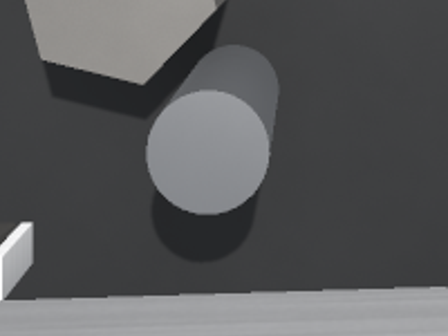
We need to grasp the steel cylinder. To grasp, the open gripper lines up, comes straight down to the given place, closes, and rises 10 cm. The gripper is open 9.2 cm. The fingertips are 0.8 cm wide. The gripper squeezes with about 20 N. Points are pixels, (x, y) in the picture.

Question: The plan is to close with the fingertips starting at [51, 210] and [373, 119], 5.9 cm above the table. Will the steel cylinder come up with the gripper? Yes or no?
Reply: Yes
